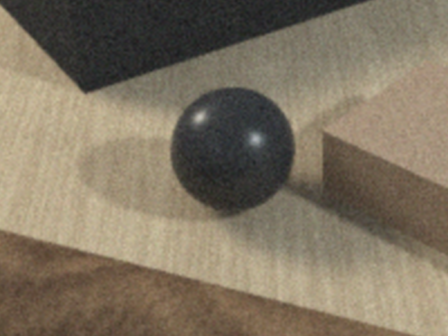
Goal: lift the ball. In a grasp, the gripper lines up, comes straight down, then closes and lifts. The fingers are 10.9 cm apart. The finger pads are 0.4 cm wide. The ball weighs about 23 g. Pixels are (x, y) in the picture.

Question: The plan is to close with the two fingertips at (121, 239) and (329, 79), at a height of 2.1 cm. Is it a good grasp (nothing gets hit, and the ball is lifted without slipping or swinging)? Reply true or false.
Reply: true
